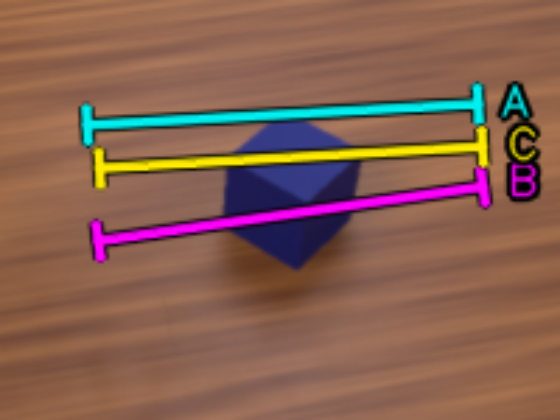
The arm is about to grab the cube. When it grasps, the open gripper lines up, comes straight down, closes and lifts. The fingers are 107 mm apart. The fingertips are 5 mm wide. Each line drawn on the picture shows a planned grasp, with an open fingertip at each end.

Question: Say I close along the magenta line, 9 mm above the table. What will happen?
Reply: It's held firmly, and lifts cleanly.
